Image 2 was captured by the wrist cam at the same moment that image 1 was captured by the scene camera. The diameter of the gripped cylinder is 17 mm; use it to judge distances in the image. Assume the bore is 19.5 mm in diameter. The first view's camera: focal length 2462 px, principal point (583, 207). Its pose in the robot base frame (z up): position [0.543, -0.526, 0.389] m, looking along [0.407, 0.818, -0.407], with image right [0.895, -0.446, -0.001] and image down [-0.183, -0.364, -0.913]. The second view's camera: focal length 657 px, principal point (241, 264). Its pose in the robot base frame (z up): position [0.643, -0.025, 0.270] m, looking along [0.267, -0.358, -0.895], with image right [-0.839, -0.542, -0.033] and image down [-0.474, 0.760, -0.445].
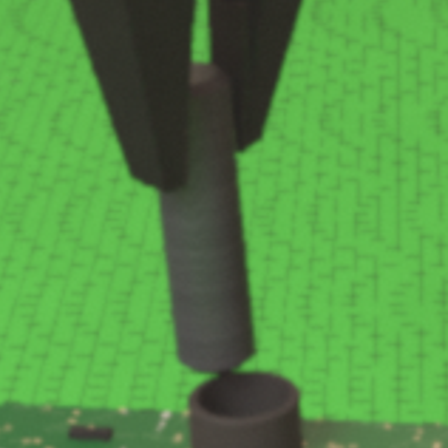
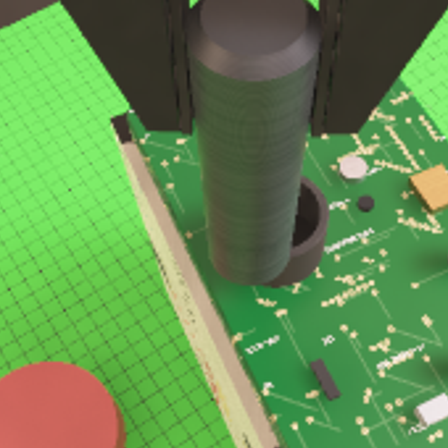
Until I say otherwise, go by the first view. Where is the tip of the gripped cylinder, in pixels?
(217, 360)
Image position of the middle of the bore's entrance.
(243, 395)
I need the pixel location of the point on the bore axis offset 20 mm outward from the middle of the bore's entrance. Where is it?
(238, 308)
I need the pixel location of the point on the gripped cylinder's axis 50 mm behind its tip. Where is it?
(193, 143)
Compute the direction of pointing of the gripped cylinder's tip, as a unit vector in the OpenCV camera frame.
[0.04, 0.91, 0.42]
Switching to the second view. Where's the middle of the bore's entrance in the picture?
(276, 211)
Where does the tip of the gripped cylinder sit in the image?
(249, 252)
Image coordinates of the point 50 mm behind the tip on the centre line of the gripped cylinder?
(252, 97)
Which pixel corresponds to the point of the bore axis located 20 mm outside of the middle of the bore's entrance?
(277, 159)
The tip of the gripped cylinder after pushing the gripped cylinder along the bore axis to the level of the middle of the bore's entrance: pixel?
(249, 258)
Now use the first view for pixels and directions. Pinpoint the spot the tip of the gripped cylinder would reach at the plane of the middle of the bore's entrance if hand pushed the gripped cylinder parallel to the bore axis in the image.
(218, 370)
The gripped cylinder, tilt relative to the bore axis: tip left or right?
right
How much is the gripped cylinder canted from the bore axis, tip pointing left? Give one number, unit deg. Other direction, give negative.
-2
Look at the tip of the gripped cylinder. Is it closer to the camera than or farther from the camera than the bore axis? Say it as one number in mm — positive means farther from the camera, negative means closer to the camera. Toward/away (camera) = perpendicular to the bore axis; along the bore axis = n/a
+11.9
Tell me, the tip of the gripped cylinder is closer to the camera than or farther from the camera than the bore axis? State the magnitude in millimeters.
farther, 11.9 mm
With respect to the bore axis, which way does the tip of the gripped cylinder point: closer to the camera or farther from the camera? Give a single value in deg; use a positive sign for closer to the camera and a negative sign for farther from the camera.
-1
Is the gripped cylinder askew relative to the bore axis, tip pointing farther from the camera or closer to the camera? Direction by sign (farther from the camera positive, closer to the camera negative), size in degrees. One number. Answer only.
+1
